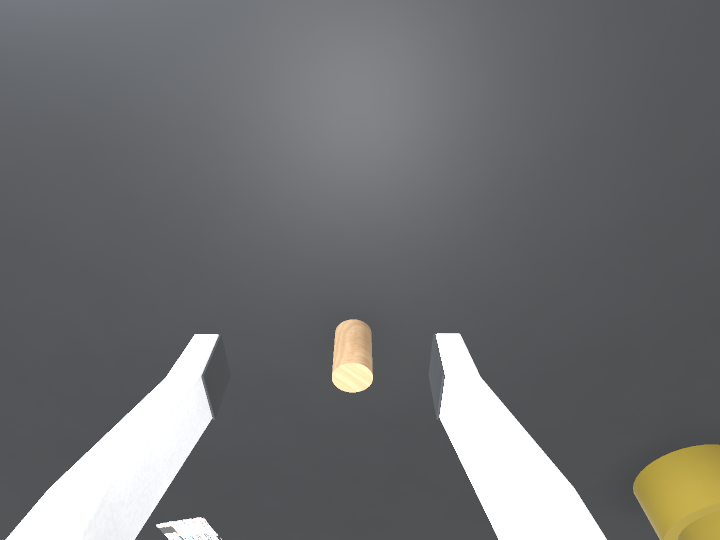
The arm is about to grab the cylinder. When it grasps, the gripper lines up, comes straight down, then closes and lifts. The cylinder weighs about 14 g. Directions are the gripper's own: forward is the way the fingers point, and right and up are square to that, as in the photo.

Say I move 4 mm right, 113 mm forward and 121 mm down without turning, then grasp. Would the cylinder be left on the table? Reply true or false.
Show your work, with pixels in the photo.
Open fingertips: (306, 372) and (398, 372)
Their height above the table: 28 mm
Way in: clear.
The fingers overlap it by 15 mm from their tips.
Width at the pads: 25 mm
Once gripped, the pads press on it about 10° from head-on.
Weight: about 14 g
Center of mass: (352, 354), 9 mm horizontally from the middle of where it's gripped
The pads can hold that.
Answer: false
